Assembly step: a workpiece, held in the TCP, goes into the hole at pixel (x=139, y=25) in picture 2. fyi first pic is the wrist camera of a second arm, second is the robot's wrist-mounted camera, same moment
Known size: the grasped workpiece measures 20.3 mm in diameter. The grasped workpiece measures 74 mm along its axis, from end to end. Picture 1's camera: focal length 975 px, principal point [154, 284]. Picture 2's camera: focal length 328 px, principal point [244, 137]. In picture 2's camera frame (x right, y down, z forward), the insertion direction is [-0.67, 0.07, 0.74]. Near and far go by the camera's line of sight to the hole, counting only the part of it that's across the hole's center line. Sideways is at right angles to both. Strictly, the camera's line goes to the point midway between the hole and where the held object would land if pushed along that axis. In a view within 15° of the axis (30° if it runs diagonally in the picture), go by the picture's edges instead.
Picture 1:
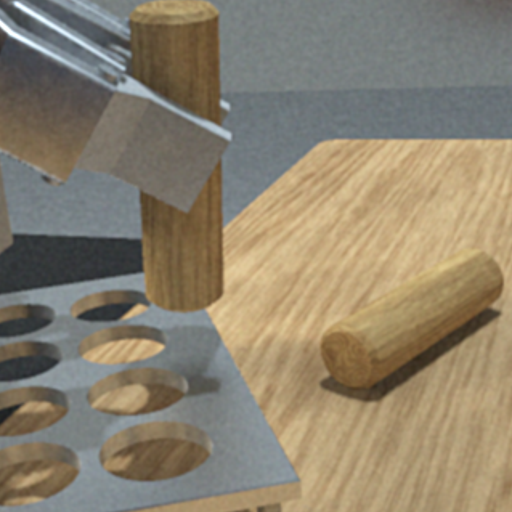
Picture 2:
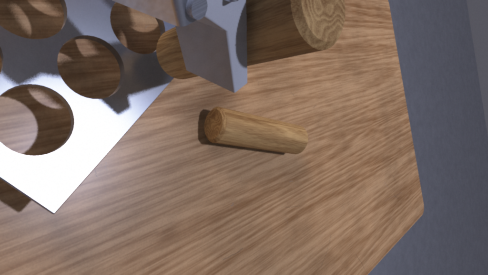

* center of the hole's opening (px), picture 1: [122, 343]
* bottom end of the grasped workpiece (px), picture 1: [184, 296]
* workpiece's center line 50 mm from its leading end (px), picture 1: [177, 109]
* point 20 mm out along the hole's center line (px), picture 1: [113, 273]
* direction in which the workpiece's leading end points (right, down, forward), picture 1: [0.05, 0.89, 0.46]
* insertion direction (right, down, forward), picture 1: [0.10, 0.93, 0.36]
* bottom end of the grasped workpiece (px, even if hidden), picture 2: [177, 54]
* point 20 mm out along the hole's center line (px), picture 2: [162, 7]
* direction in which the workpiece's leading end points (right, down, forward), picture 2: [-0.63, -0.03, 0.77]
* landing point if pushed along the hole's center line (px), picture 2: [164, 61]
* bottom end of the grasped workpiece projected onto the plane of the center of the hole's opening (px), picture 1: [189, 337]

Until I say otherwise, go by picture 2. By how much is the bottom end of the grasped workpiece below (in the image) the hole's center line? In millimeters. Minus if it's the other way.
17.6

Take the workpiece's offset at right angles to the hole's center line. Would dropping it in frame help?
No

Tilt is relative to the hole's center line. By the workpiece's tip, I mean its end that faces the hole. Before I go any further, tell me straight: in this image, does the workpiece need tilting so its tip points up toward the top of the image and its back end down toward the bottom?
No

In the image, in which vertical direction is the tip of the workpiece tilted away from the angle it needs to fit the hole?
Up

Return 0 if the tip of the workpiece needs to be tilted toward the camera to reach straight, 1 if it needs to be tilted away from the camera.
0

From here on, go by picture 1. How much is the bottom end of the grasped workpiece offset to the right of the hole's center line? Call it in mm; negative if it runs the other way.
17.5

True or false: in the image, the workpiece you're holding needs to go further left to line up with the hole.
True
